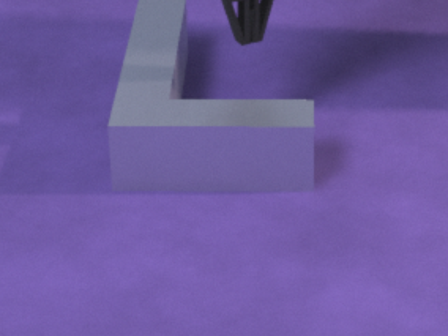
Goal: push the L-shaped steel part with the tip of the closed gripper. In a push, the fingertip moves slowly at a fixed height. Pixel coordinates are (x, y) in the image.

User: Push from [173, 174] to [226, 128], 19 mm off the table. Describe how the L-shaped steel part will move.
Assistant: It slides, and turns counterclockwise by about 20° (seen from above).
